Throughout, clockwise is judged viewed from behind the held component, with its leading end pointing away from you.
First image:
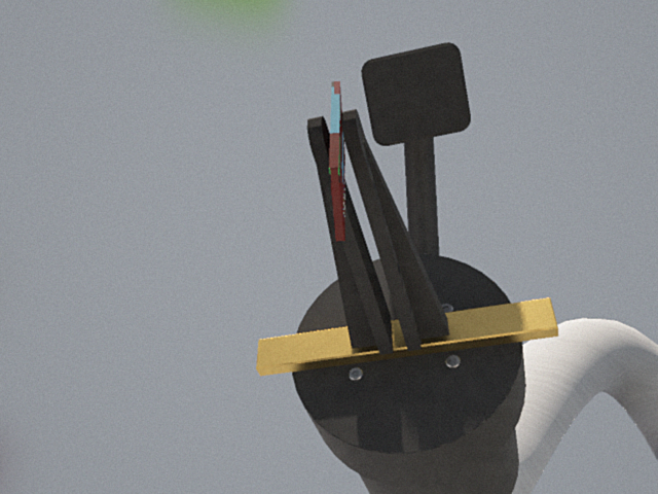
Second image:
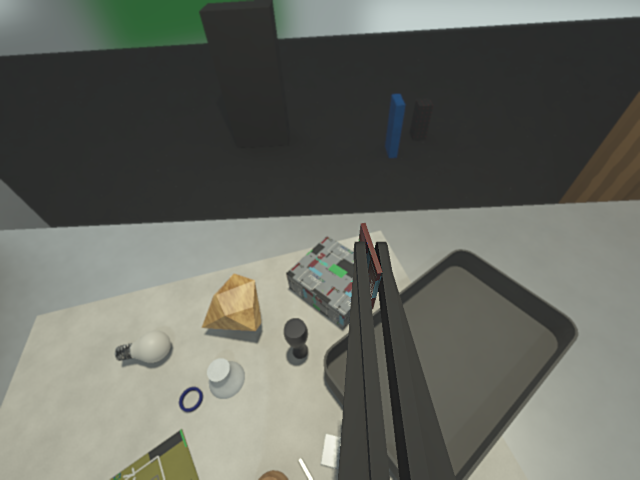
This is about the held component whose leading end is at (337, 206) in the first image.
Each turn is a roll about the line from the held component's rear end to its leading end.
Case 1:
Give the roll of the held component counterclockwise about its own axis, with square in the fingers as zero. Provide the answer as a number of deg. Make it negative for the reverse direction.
10
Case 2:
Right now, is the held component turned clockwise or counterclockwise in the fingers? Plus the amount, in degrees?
Counterclockwise, 10°
